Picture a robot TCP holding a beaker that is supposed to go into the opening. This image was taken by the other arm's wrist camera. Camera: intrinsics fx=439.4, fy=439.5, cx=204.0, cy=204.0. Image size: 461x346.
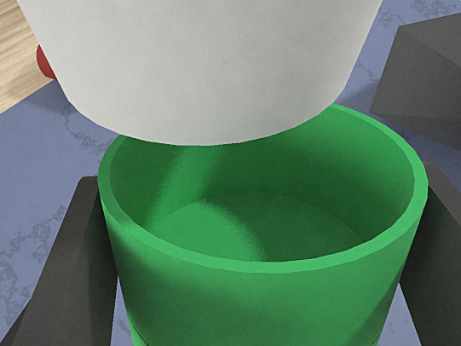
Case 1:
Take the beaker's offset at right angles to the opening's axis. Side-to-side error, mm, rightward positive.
-9.7 mm

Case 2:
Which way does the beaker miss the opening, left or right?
left

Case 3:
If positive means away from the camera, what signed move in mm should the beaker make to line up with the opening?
-9.1 mm

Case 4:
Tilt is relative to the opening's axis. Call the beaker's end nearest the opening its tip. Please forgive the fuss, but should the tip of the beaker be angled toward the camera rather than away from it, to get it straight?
Yes
